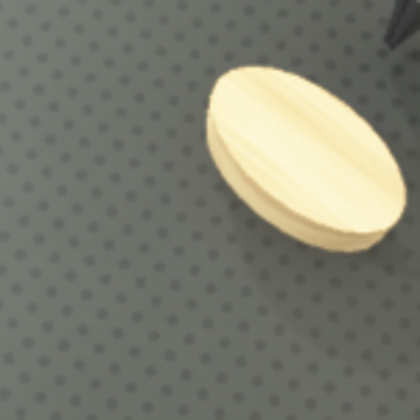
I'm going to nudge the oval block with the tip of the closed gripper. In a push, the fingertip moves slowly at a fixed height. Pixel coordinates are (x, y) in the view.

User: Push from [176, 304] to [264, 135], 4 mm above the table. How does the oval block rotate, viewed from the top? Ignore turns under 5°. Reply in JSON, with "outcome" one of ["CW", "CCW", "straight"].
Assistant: {"outcome": "CW"}
